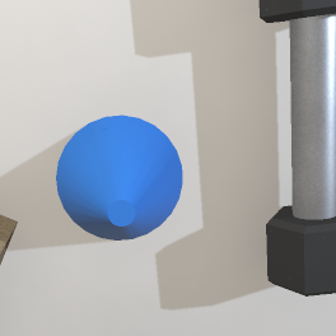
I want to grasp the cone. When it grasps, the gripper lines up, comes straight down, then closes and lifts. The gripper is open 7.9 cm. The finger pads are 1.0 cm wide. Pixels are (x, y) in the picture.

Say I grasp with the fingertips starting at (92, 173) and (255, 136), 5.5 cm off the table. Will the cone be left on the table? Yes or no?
Yes
